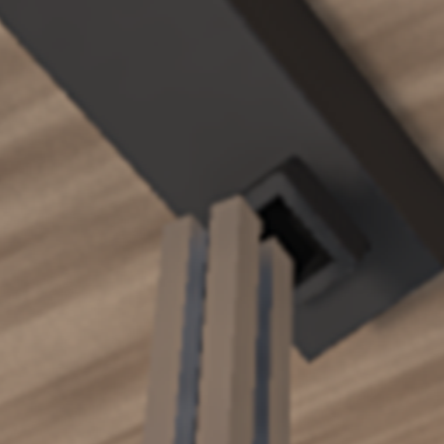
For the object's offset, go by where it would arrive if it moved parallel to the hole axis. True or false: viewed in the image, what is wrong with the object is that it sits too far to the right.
True
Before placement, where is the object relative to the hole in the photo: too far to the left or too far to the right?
It's too far to the right.
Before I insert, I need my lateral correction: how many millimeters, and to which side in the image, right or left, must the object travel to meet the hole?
4 mm, left
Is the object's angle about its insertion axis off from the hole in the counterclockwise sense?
No.
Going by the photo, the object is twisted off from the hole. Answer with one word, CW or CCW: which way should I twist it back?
CCW
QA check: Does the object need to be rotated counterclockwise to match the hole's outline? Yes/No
Yes
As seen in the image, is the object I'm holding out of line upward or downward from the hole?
upward
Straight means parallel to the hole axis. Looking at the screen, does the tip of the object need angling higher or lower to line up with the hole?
Lower
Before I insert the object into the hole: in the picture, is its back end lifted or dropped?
Dropped
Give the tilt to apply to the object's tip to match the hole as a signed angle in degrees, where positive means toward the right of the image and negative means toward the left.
+10°
